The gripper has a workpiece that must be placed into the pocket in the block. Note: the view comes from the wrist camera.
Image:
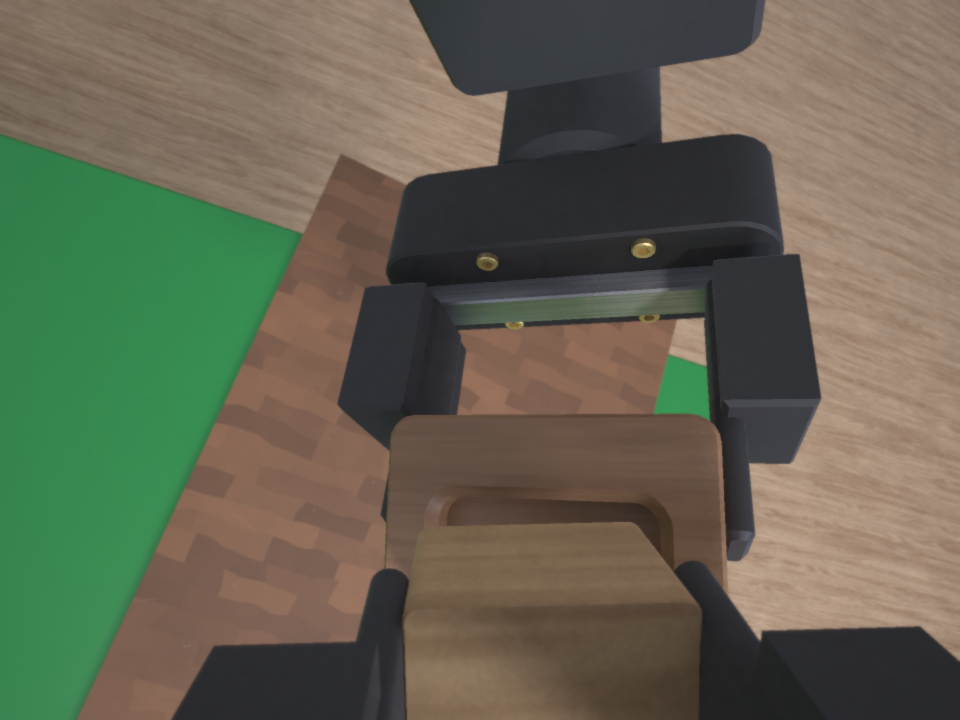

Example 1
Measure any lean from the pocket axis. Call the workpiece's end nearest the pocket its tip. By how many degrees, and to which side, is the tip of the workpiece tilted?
18.2° to the left

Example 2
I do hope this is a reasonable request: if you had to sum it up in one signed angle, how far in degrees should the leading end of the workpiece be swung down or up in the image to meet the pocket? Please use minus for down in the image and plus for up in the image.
-16.4°

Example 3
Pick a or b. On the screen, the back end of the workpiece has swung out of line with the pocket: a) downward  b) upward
a

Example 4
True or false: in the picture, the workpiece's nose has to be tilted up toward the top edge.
False
